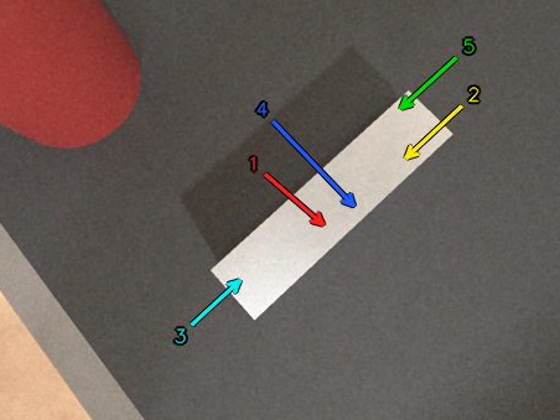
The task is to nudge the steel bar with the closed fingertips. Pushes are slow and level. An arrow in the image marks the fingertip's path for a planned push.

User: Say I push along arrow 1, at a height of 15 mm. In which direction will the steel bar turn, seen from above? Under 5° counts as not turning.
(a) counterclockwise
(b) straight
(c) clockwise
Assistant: a
